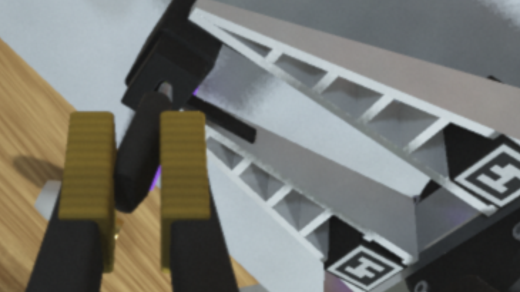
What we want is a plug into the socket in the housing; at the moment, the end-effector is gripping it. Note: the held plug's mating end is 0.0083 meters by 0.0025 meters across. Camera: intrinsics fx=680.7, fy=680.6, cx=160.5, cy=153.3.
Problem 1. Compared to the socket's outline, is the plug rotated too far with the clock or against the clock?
against
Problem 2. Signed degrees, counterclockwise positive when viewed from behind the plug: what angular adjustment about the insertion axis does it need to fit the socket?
-27
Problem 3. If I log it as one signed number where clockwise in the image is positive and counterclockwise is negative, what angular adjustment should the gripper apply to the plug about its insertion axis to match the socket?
27°
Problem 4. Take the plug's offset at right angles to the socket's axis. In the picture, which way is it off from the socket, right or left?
right
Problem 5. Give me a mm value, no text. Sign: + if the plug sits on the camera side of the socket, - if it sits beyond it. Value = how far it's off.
8.6
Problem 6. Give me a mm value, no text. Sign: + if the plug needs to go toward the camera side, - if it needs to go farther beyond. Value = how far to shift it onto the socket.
-8.6
